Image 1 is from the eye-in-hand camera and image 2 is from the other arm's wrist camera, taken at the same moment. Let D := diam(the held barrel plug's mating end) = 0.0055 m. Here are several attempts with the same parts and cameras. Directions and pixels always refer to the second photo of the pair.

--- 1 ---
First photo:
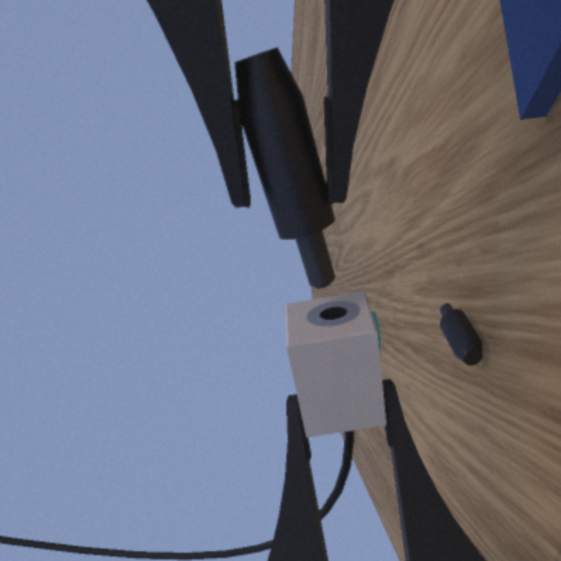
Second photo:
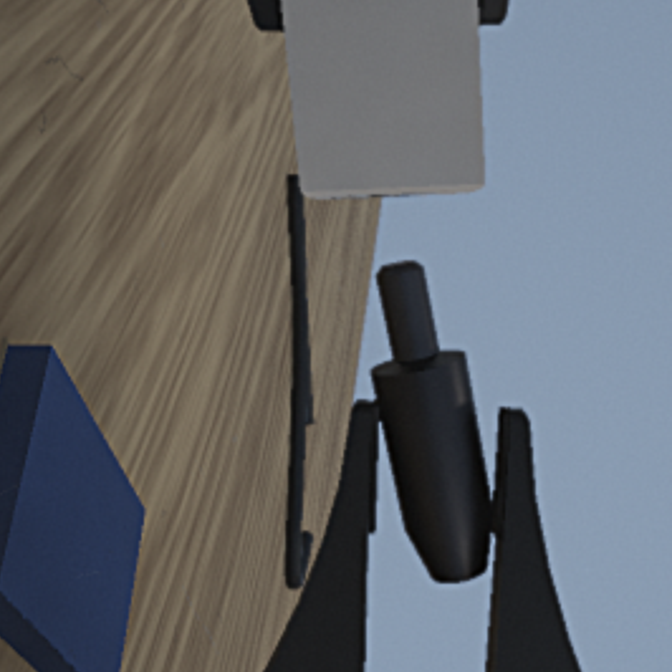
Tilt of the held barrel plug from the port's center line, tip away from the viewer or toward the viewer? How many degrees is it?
Toward, 3°
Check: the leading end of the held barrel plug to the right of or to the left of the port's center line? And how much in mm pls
Right, 1 mm

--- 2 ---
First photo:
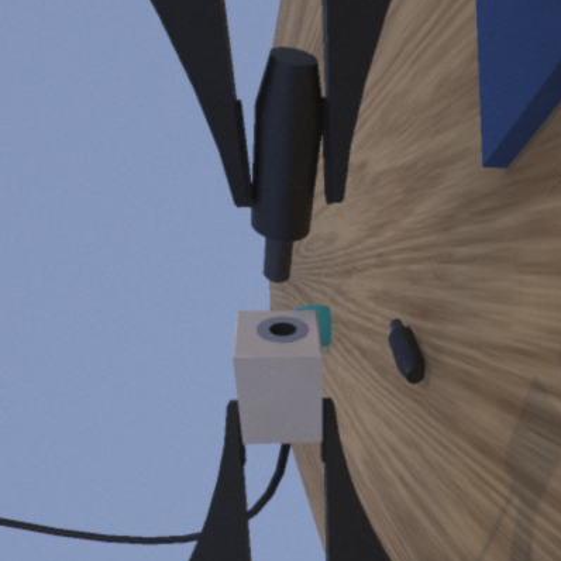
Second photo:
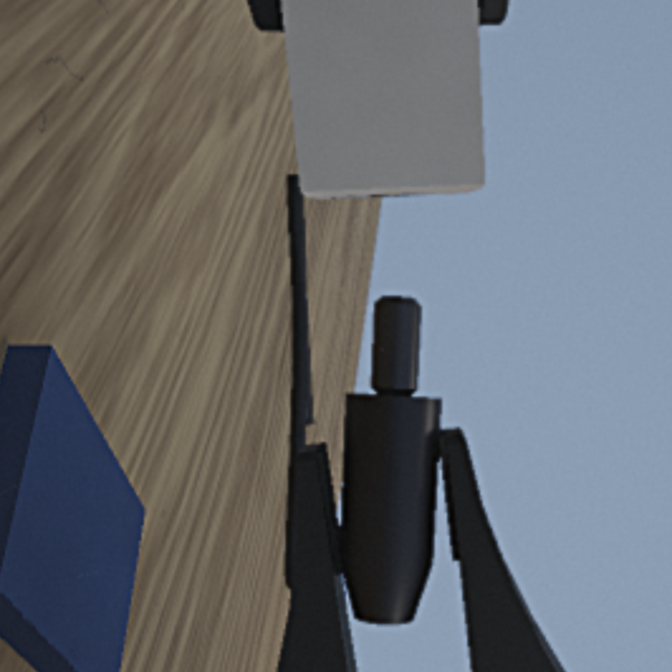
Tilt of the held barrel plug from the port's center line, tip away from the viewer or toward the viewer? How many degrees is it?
Away, 9°
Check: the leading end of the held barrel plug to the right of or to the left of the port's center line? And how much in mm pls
Right, 1 mm
